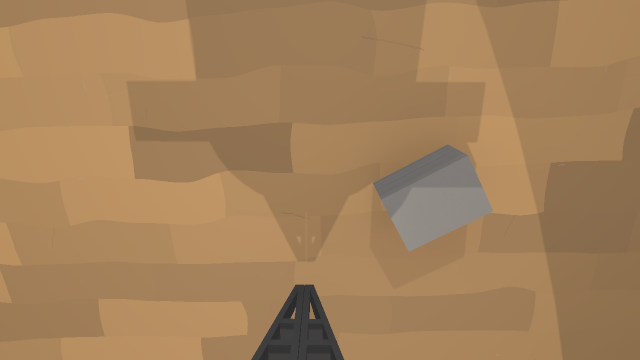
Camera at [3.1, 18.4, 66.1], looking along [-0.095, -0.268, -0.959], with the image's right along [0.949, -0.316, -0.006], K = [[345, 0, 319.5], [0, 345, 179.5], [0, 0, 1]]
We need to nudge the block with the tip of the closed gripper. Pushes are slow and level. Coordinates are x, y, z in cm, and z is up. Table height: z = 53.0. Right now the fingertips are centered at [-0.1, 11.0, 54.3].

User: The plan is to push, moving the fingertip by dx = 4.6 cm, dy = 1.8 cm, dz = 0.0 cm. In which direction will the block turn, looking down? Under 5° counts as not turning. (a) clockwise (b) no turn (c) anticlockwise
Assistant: b

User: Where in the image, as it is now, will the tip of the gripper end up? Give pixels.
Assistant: [407, 215]

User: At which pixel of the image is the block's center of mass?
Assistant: [428, 196]
